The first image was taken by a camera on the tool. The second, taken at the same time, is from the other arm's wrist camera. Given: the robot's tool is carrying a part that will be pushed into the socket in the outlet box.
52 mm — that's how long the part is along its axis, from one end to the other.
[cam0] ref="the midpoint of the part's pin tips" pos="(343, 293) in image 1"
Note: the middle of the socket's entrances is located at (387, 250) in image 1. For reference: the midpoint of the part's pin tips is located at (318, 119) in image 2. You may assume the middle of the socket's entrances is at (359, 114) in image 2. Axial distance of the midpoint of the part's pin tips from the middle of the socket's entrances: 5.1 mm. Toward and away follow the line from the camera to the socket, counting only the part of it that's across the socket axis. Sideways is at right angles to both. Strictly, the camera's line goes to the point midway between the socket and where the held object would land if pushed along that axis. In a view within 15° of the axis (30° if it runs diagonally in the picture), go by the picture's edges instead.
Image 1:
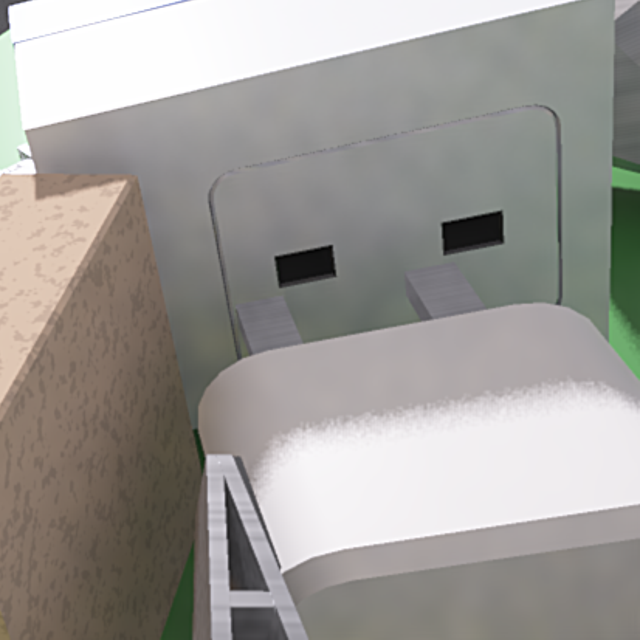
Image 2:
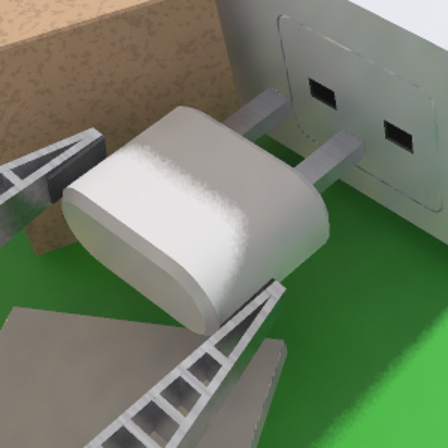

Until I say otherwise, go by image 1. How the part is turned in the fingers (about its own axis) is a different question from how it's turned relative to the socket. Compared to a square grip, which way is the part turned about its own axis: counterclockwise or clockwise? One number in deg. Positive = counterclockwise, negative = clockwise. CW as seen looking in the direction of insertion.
17
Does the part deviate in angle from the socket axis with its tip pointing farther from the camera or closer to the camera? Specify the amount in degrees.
0°
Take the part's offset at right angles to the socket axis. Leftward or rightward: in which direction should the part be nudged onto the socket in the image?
Rightward
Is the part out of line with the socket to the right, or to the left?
left
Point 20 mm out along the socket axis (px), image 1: (443, 341)
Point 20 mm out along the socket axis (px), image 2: (293, 168)
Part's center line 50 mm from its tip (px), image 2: (139, 260)
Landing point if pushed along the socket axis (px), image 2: (334, 106)
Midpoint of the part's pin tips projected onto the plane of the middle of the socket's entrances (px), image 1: (331, 271)
